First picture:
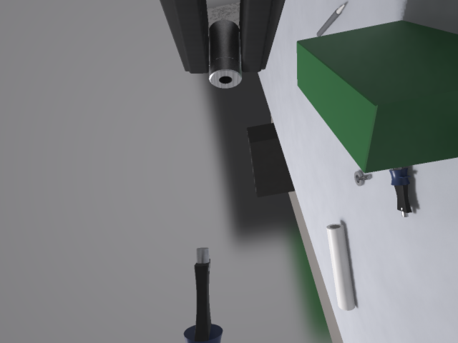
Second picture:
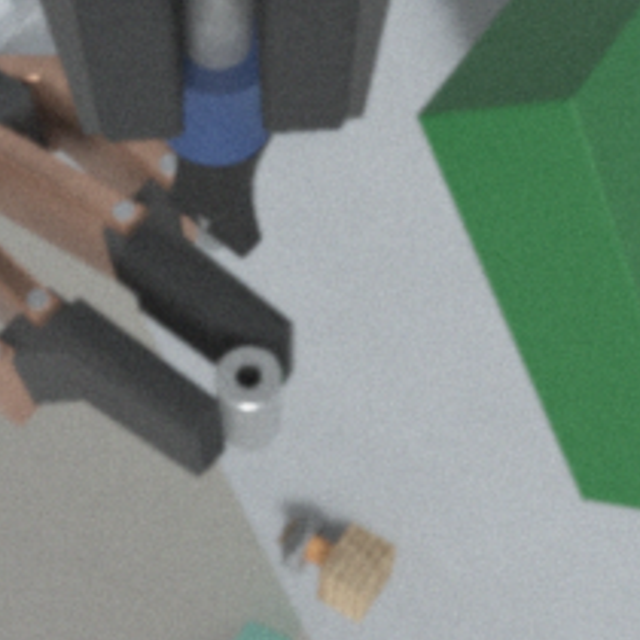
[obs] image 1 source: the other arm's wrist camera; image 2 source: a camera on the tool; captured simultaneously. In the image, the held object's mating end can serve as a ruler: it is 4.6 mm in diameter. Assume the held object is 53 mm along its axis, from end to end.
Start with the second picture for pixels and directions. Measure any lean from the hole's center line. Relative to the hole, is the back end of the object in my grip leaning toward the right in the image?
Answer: Yes
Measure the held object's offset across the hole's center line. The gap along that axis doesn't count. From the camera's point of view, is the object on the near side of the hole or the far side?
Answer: The near side.
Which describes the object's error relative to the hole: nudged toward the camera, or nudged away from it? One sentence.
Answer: It's nudged toward the camera.
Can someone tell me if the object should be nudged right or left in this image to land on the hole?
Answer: It should be nudged right.
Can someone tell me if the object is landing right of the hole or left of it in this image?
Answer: It's landing left of it.
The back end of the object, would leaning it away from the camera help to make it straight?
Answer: Yes
